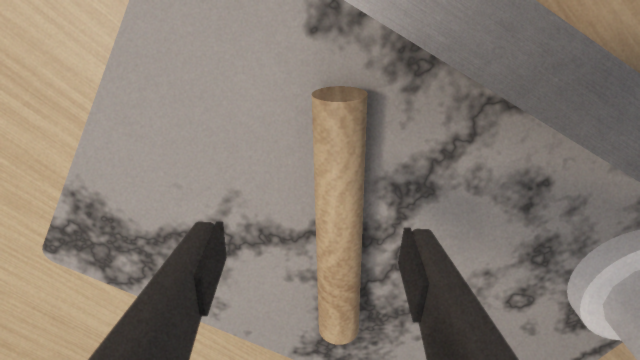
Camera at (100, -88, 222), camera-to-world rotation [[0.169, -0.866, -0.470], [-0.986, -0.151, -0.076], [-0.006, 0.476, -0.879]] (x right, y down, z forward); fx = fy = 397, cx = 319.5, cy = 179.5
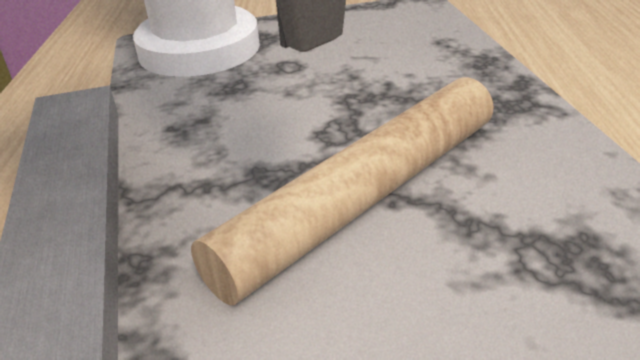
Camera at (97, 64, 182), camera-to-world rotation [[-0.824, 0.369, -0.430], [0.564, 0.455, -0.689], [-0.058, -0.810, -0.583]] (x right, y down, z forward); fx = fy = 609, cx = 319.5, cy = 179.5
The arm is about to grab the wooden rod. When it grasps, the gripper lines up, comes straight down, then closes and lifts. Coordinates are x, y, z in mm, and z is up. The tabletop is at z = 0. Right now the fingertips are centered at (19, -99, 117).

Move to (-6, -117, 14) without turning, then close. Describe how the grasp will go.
It's held firmly, and lifts cleanly.

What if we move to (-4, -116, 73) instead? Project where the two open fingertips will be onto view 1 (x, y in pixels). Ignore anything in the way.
(279, 227) and (406, 232)

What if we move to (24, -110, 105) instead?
(264, 213) and (427, 219)

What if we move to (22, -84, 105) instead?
(190, 208) and (355, 213)

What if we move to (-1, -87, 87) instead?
(210, 231) and (348, 236)

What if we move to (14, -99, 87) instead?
(240, 205) and (384, 210)

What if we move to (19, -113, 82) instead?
(278, 192) and (419, 197)

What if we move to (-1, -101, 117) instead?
(227, 287) and (390, 292)

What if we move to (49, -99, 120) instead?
(228, 165) and (429, 172)
